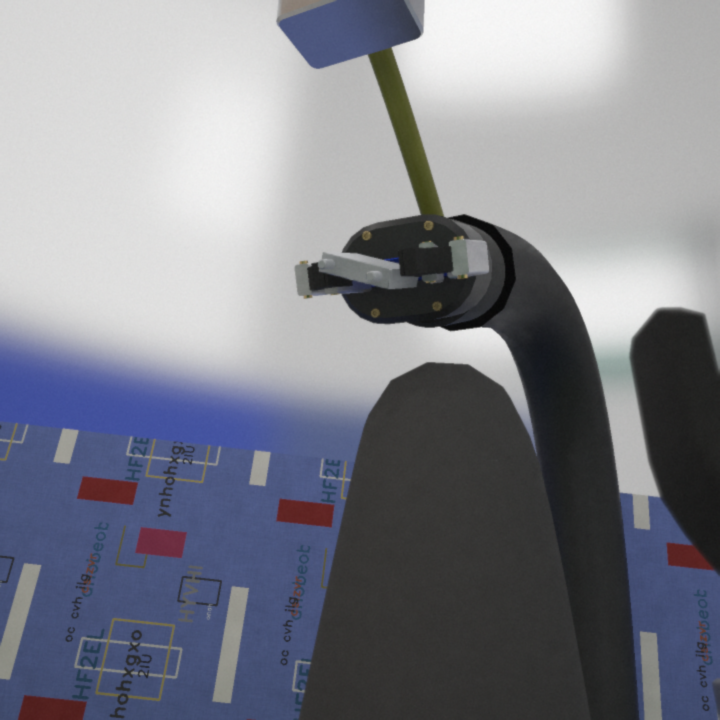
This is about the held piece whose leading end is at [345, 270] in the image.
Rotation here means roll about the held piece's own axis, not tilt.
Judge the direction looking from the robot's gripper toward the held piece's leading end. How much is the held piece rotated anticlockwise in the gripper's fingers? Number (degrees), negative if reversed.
20
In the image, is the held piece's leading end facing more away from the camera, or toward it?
Toward
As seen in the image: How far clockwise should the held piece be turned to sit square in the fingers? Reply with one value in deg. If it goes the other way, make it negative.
-20
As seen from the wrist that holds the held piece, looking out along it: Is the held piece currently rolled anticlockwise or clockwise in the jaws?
Anticlockwise
